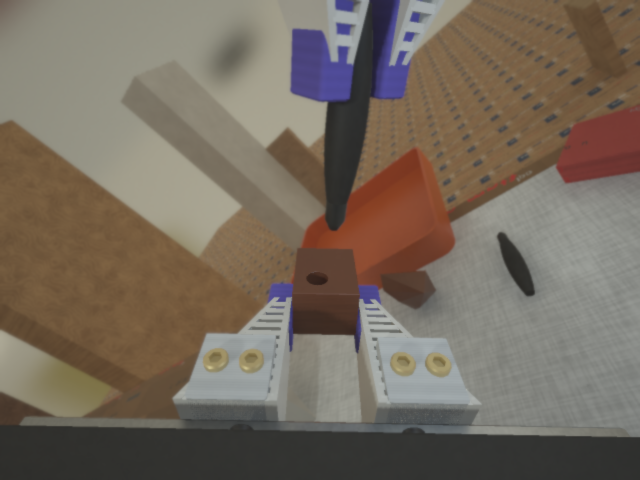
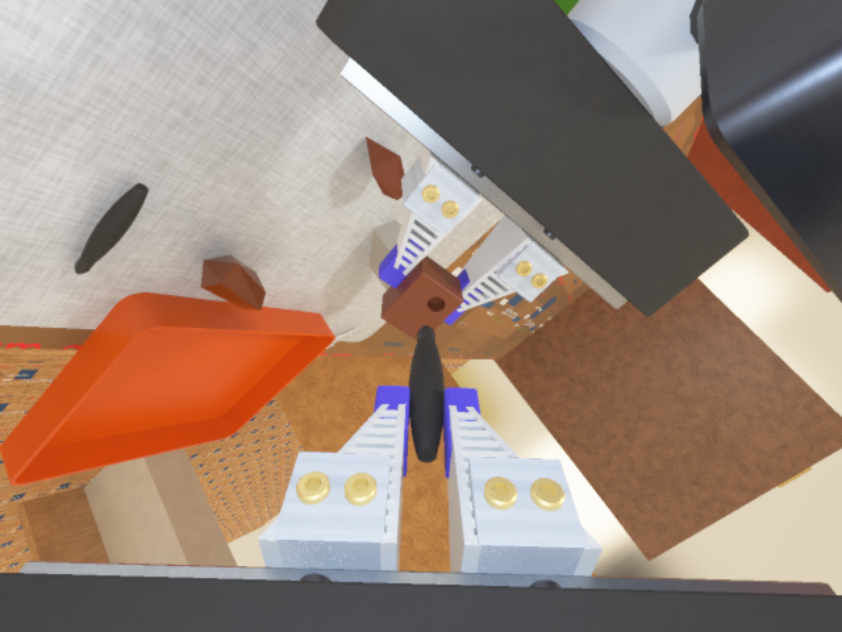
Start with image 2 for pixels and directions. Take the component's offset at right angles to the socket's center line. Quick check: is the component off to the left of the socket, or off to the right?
It's off to the left.
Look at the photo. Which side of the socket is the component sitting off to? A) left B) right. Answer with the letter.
A
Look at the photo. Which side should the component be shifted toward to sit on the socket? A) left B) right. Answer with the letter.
B
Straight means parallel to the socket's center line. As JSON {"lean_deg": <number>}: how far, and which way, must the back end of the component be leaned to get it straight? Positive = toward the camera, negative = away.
{"lean_deg": -2.8}
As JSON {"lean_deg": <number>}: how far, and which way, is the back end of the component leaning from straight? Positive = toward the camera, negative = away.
{"lean_deg": 2.8}
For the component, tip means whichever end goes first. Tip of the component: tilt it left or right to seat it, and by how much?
Left by 1.8°
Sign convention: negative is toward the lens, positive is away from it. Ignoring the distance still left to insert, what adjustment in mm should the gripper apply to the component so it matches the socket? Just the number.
2
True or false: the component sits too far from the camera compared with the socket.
False
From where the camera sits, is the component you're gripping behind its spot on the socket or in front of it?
In front
